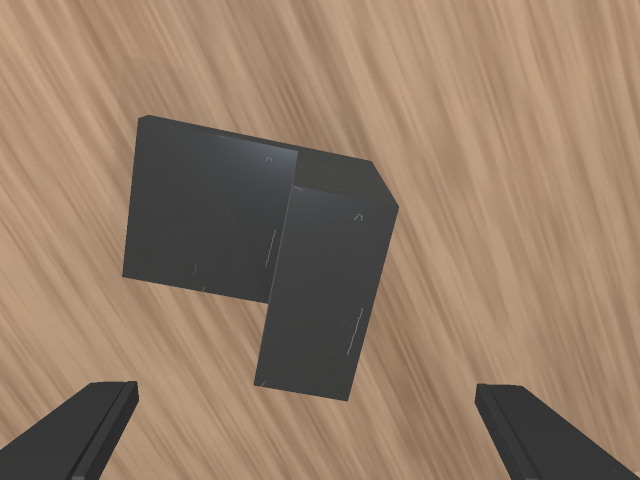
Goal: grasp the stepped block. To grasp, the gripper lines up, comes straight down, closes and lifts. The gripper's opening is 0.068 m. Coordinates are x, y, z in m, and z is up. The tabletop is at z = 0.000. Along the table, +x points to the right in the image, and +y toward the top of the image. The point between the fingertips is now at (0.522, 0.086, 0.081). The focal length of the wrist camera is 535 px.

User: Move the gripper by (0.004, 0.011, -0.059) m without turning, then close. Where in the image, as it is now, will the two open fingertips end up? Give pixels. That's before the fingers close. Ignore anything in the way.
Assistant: (207, 244) and (433, 247)

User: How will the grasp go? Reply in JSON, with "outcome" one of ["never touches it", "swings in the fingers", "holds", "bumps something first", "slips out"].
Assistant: {"outcome": "holds"}
